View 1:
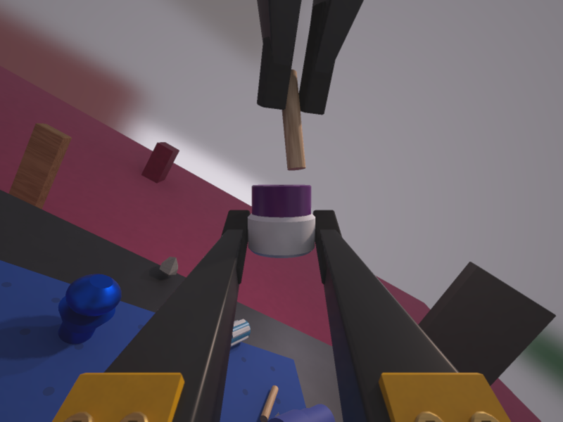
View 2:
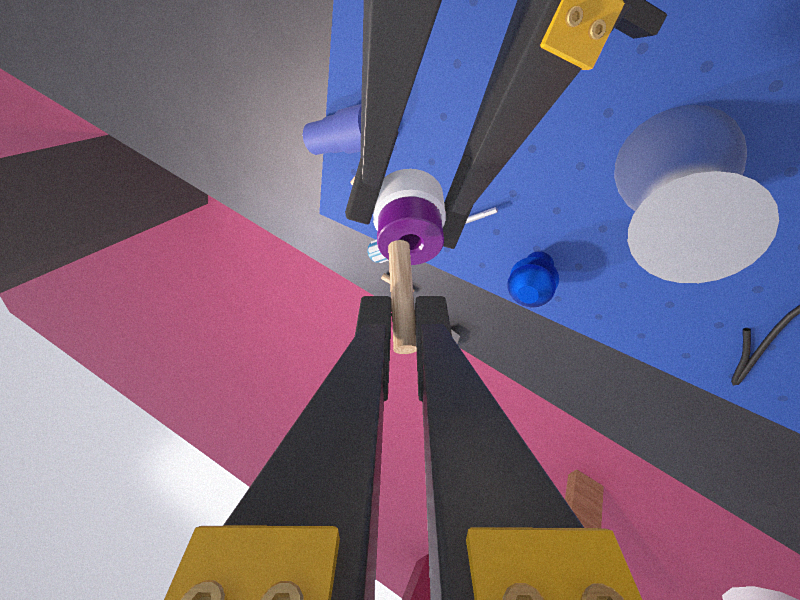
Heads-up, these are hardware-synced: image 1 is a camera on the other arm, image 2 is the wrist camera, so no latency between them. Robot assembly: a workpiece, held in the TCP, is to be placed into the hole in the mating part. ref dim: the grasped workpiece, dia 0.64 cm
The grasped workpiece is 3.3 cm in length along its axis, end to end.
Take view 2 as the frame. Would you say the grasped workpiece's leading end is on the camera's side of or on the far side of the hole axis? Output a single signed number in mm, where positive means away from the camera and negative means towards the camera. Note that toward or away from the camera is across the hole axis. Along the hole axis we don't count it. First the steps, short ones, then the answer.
View 2: leading end at (398, 246), hole at (410, 243)
View 1: leading end at (296, 168), hole at (281, 185)
Let g be the gap along the axis, d the offset away from view 2's camera, and s the offset to the right in view 2
s ≈ -3.6 mm
In view 2 it looks 0.6 mm out along the axis: 0.71 g + 0.7 d + 0.01 s = 0.6
In view 1 it looks 5.7 mm out along the axis: 1.0 g + 0.02 d - 0.01 s = 5.7
Solving: g = 5.8 mm, d = -4.9 mm
Final answer: -4.9
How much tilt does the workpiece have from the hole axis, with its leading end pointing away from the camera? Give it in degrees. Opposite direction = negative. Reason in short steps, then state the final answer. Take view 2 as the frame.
If it were straight, the workpiece would be seen about 46° from end-on
It's seen about 54° from end-on
Its tail end leans 54 - 46 = 8° away from the camera, so its leading end points towards the camera
Final answer: -8
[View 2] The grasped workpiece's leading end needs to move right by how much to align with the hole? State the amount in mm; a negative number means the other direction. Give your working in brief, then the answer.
Leading end at (398, 246), hole at (410, 243)
Gap along the axis ≈ 5.7 mm
Pushed straight in, it lands at (398, 233)
Its miss has a component of 11.4 px left
Scale that way ≈ 3.13 px/mm
Offset = 11.4 / 3.13 = 3.6 mm
Final answer: 3.6
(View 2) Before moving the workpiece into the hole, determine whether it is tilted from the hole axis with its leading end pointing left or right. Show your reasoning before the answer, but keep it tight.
Leading end at (398, 246)
30 mm back along its center line: (405, 337)
If it were straight, that would be at (400, 330)
The difference has a component of 4.3 px right
At about 3.79 px/mm, that's 4.3 / 3.79 = 1.1 mm
Its tail end leans asin(1.1 / 30) = 2° that way, so its leading end points left
Final answer: Left
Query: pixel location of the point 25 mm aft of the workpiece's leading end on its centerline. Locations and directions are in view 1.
(289, 97)
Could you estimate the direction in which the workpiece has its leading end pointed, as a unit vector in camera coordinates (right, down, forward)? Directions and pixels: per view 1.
[0.09, 1.00, 0.00]
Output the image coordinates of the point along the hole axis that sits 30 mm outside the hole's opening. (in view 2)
(413, 321)
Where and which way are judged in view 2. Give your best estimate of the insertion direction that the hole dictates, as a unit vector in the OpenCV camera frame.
[-0.01, -0.81, 0.59]
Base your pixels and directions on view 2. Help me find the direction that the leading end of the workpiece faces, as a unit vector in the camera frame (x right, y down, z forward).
[-0.06, -0.88, 0.46]
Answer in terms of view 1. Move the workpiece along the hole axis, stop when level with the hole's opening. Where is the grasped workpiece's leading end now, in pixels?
(296, 185)
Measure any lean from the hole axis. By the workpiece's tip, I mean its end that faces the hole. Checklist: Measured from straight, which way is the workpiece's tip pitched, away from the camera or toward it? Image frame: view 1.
The tip is pitched 7° toward the camera.
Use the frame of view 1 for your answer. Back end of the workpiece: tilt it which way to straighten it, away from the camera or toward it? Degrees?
Toward the camera, 7°
